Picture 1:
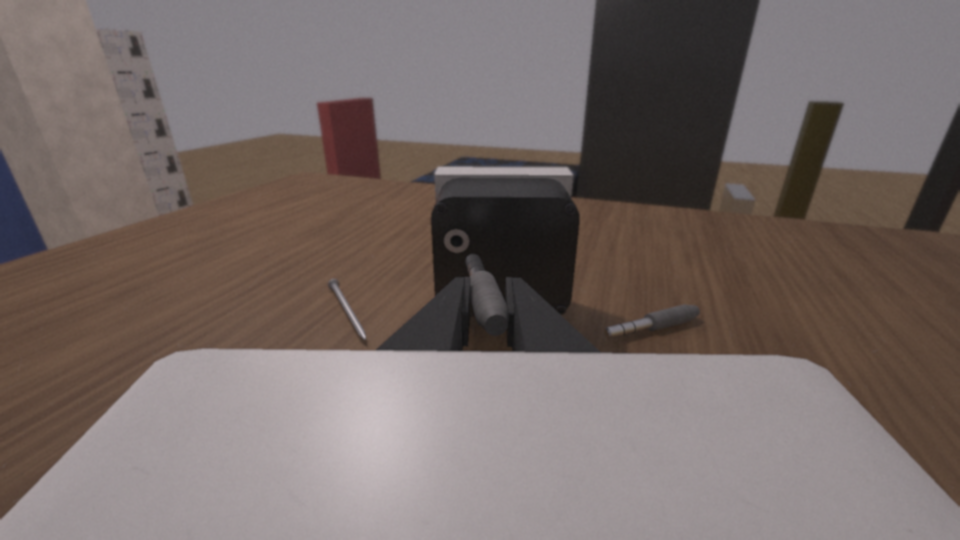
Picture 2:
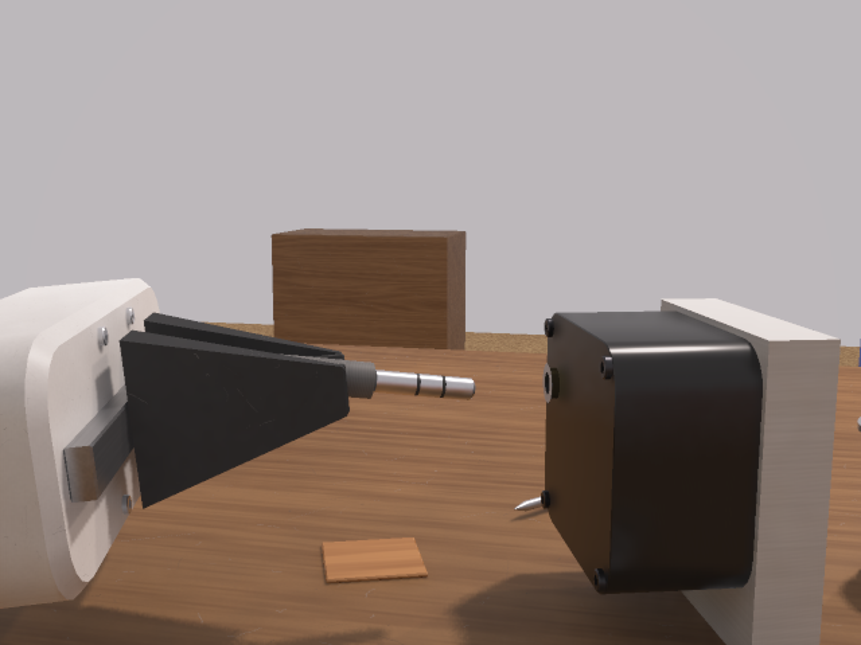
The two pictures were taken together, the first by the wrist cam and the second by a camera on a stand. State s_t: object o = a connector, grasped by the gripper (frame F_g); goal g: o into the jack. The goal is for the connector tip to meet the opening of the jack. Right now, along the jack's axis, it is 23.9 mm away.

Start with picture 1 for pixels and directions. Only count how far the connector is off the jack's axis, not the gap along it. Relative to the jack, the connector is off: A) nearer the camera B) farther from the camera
A

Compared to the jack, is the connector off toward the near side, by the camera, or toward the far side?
Toward the near side, 1.9 mm.

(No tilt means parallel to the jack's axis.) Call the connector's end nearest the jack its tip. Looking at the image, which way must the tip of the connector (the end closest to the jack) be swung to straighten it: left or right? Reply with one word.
right

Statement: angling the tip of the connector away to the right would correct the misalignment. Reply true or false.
true

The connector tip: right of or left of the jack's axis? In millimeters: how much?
right, 8.5 mm

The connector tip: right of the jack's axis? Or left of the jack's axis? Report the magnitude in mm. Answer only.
right, 8.5 mm

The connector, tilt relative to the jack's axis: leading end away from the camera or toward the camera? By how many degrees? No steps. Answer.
away, 9°
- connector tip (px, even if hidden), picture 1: (472, 260)
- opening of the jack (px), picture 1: (456, 241)
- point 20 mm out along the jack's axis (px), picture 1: (453, 258)
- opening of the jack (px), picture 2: (547, 383)
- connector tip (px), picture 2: (472, 389)
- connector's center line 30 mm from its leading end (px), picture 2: (371, 380)
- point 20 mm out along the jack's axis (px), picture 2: (481, 384)
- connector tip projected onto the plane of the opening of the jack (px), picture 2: (554, 387)
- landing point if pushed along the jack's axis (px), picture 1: (474, 240)

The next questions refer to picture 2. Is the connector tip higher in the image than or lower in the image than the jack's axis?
lower

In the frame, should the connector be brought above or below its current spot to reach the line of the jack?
Above
